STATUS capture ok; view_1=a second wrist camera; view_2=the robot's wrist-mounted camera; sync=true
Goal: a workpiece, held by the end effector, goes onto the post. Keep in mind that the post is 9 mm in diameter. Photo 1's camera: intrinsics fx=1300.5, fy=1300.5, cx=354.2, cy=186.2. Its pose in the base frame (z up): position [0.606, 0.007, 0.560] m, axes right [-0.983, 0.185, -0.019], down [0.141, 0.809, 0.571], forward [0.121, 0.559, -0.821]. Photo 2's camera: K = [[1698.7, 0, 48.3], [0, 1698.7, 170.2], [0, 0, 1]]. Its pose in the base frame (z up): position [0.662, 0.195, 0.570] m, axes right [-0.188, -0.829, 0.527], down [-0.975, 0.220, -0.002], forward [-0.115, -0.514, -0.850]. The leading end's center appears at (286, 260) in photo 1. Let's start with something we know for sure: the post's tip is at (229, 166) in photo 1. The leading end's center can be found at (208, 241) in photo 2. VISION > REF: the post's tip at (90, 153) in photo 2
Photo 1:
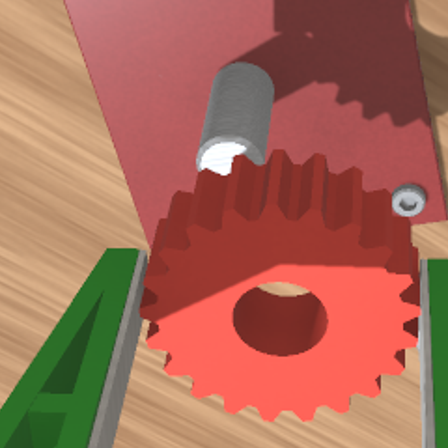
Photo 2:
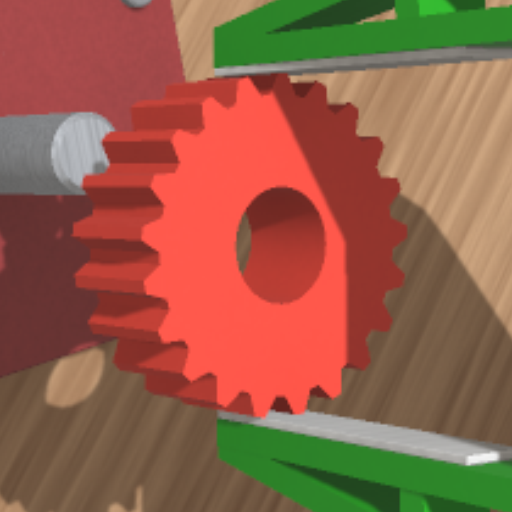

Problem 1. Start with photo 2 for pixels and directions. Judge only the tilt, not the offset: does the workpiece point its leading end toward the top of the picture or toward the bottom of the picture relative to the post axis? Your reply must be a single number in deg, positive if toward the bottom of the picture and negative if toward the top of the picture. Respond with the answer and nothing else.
0.1

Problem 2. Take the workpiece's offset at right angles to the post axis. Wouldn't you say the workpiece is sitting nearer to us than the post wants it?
No

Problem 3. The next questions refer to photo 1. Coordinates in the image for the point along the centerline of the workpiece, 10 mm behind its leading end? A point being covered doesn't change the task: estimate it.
(280, 314)

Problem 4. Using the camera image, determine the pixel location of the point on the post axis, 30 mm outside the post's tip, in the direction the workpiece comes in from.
(203, 315)

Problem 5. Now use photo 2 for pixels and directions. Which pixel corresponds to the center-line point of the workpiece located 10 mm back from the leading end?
(275, 244)

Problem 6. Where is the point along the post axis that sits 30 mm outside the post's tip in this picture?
(269, 150)

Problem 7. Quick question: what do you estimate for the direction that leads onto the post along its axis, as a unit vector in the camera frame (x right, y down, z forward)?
[-0.53, 0.00, 0.85]

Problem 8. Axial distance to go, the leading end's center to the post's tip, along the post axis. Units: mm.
20.1 mm

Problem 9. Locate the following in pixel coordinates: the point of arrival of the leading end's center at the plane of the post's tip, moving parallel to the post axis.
(94, 235)

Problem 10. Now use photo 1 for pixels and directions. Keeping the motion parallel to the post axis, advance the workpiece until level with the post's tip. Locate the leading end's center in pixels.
(295, 166)
